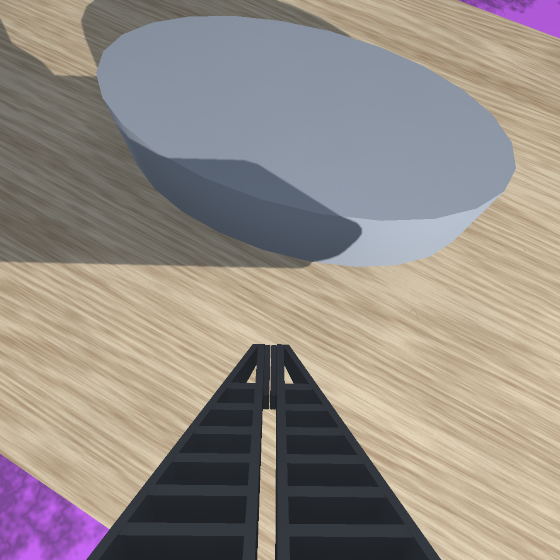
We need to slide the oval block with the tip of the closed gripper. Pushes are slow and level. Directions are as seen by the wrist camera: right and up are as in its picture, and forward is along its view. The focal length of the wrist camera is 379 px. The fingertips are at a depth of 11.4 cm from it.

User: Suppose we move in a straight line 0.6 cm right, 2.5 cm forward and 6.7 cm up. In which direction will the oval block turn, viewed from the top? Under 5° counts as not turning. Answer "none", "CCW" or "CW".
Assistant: none

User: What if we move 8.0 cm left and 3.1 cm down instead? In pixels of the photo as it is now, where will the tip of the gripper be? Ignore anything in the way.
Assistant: (2, 454)
